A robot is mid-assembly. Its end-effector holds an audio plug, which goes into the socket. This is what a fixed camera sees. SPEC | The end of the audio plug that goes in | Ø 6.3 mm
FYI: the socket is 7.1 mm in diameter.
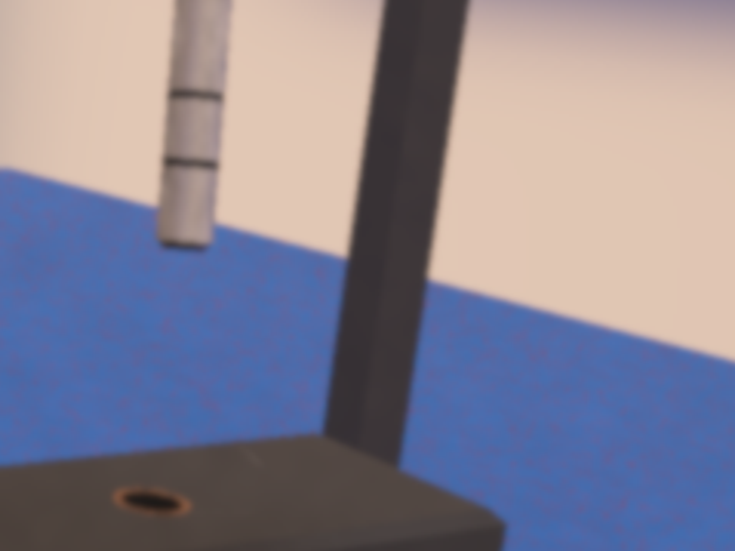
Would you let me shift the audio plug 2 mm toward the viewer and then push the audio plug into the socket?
Not yet. Swing the audio plug's tail end 3° to the right and 11° toward the viewer, pivoting on its tip. Then make that move, and push it straight in.

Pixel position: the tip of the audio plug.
(183, 250)

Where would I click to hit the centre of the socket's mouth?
(151, 501)

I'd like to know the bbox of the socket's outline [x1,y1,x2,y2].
[120, 491, 182, 512]

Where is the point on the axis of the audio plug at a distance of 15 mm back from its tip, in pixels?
(194, 114)

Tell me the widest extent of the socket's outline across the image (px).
63 px

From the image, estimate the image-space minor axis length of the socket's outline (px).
19 px

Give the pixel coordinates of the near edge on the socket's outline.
(150, 511)

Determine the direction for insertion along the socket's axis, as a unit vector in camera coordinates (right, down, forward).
[-0.10, 0.98, 0.19]

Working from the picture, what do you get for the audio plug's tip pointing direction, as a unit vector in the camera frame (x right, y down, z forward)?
[-0.08, 1.00, -0.01]

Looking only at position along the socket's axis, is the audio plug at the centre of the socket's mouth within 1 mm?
No

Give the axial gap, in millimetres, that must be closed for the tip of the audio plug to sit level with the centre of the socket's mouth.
28 mm

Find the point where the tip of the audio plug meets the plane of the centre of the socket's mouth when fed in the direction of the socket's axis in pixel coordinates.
(152, 495)

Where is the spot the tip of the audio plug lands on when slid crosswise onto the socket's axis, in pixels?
(182, 254)

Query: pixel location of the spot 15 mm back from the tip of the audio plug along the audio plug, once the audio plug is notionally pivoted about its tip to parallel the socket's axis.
(200, 116)
